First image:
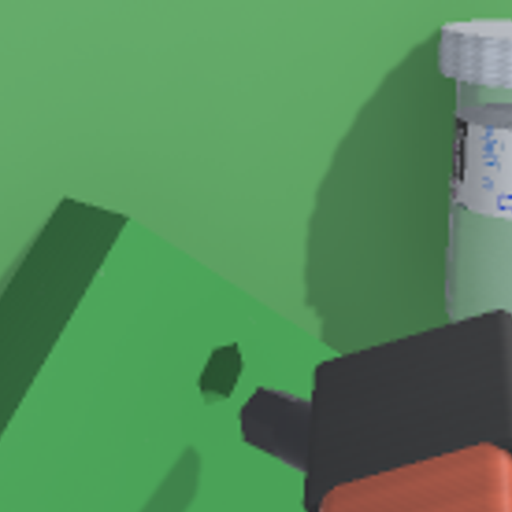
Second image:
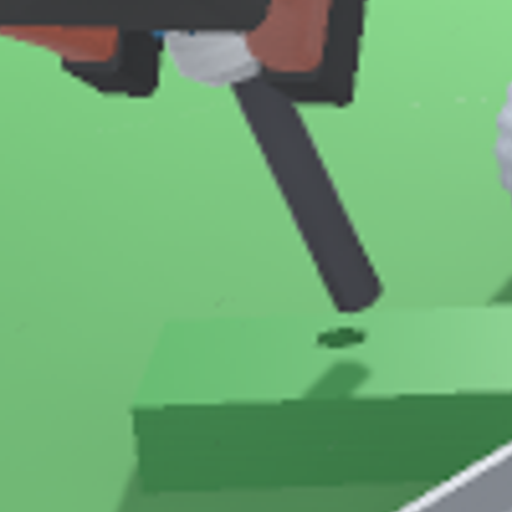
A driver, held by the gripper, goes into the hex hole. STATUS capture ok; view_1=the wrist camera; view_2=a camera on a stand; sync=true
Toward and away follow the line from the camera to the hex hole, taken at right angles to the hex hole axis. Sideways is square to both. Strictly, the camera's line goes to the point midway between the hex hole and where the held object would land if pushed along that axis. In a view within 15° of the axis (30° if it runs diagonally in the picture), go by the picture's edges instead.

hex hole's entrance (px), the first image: [221, 373]
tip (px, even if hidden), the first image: [261, 414]
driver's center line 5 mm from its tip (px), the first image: [279, 422]
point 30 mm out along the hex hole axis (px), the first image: [389, 441]
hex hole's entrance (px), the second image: [341, 338]
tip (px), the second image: [361, 303]
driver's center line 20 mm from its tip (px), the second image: [306, 186]
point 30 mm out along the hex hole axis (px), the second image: [321, 149]
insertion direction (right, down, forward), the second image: [0.08, 0.91, 0.40]
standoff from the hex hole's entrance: 6 mm
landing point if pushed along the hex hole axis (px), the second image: [365, 343]
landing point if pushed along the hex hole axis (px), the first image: [229, 401]
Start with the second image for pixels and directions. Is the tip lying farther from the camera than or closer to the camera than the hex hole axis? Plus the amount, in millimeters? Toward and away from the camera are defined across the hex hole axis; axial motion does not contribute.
3 mm closer
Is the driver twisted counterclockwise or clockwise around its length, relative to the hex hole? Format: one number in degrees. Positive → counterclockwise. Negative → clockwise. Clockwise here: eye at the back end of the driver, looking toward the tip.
-16.2
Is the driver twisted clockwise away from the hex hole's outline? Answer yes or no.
Yes
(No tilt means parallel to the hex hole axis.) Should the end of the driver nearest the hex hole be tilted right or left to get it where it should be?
left
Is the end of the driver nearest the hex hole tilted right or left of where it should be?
right
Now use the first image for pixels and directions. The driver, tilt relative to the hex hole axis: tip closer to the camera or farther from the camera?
farther
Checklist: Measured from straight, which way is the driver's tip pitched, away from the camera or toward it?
The tip is pitched 18.4° away from the camera.
